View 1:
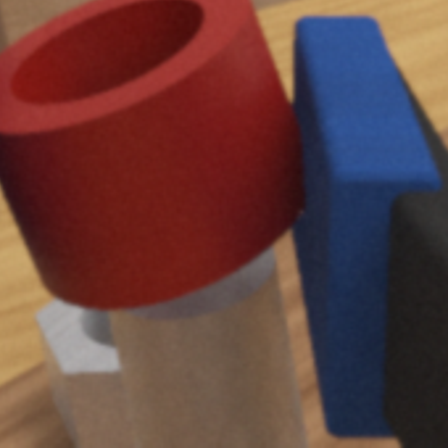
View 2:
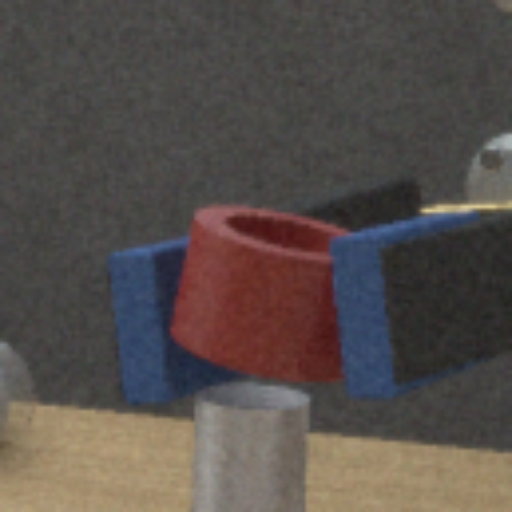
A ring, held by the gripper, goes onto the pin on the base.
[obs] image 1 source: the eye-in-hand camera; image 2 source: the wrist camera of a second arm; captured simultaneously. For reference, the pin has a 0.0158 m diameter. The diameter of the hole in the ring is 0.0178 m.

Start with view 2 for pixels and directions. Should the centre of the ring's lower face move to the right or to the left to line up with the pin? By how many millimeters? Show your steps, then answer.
Leading end at (262, 350), pin at (252, 396)
Gap along the axis ≈ 6.3 mm
Pushed straight on, it lands at (260, 394)
Its miss has a component of 7.3 px to the right
Scale that way ≈ 7.21 px/mm
Offset = 7.3 / 7.21 = 1.0 mm
Answer: 1.0 mm left

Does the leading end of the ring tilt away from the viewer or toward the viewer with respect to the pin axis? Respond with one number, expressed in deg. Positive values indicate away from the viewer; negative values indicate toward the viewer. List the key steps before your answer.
If it were straight, the ring would be seen about 79° from end-on
It's seen about 74° from end-on
Its top leans 79 - 74 = 5° toward the viewer, so its leading end points away from the viewer
Answer: 5

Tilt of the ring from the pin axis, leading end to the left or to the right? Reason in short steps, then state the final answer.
Leading end at (262, 350)
10 mm back along its center line: (276, 282)
If it were straight, that would be at (265, 279)
The difference has a component of 11.8 px to the right
At about 7.24 px/mm, that's 11.8 / 7.24 = 1.6 mm
Its top leans asin(1.6 / 10) = 9° that way, so its leading end points to the left
Answer: left

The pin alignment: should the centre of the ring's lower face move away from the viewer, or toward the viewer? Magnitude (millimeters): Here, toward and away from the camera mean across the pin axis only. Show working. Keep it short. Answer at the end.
View 2: leading end at (262, 350), pin at (252, 396)
View 1: leading end at (176, 217), pin at (188, 268)
Let g be the gap along the axis, d the offset away from view 2's camera, and s the offset to the right in view 2
s ≈ 1.0 mm
In view 2 it looks 6.5 mm out along the axis: 0.98 g + 0.22 d = 6.5
In view 1 it looks 4.4 mm out along the axis: 0.86 g - 0.46 d - 0.21 s = 4.4
Solving: g = 6.3 mm, d = 1.7 mm
Answer: 1.7 mm toward

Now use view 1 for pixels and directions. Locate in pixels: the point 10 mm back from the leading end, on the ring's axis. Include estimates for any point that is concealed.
(136, 119)

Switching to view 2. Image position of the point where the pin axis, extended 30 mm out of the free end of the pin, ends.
(261, 183)

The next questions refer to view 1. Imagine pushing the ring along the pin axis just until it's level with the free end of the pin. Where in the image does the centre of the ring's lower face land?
(188, 280)
